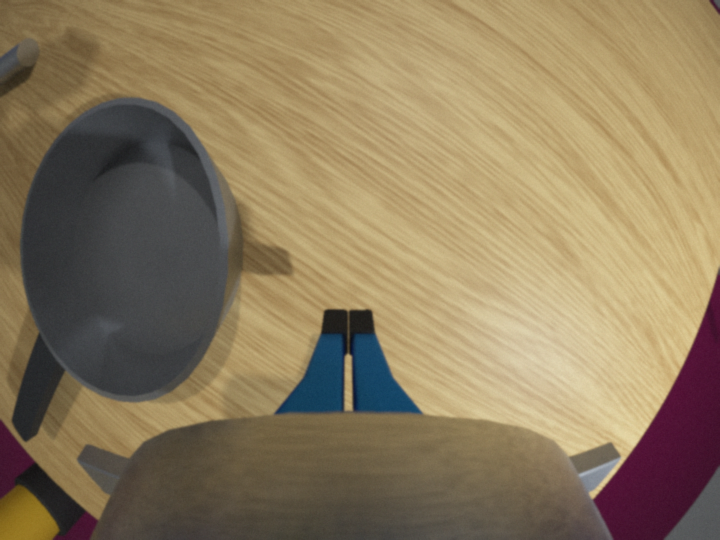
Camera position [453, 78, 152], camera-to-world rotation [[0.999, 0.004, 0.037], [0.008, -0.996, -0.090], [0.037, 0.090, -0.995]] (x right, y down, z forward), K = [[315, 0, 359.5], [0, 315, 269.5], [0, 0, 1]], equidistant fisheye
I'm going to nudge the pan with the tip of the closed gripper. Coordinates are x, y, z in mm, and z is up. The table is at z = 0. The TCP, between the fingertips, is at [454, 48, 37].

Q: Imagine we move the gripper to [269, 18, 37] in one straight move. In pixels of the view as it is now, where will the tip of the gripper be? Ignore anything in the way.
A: [39, 352]

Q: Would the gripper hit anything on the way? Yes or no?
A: Yes
